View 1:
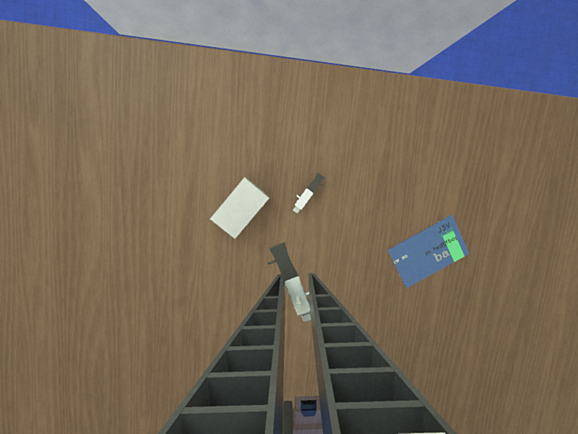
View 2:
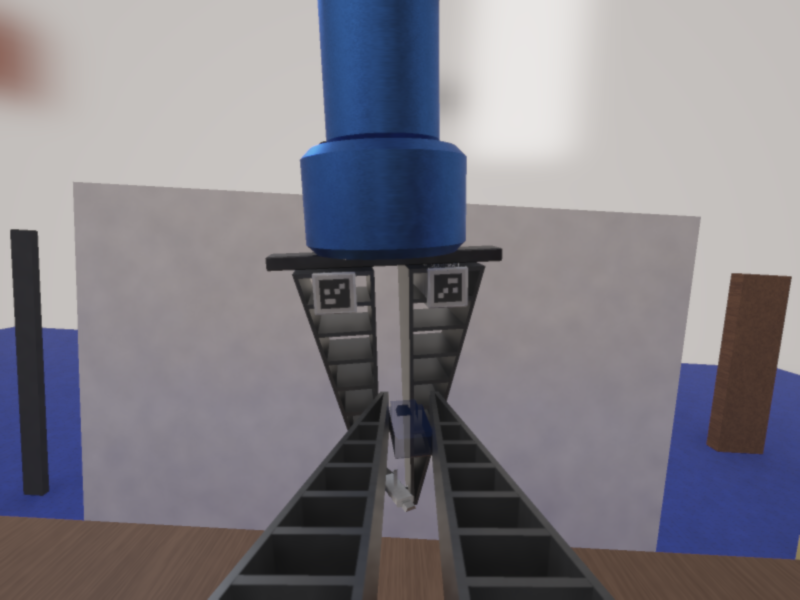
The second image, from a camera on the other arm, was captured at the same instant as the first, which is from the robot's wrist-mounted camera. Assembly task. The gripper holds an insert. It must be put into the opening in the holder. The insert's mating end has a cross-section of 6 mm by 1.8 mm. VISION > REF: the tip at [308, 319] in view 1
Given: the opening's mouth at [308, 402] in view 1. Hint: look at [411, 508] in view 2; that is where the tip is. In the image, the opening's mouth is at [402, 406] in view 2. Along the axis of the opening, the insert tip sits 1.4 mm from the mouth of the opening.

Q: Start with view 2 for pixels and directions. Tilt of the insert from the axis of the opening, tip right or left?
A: right

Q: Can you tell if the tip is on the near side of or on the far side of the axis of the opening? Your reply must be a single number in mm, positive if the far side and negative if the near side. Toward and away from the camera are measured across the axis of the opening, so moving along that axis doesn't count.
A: 53.0

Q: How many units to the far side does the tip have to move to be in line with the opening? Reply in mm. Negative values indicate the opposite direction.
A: -53.0
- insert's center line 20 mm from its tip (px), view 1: [295, 289]
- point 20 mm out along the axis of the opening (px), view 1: [307, 360]
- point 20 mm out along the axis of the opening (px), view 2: [396, 387]
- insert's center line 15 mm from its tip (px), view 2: [396, 491]
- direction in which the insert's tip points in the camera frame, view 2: [0.45, 0.13, -0.88]
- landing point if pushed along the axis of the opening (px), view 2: [411, 510]
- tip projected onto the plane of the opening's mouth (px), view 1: [308, 322]

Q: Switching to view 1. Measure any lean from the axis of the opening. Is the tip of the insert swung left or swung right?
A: It's swung right.

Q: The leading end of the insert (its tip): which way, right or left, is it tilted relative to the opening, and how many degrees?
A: Right, 19°
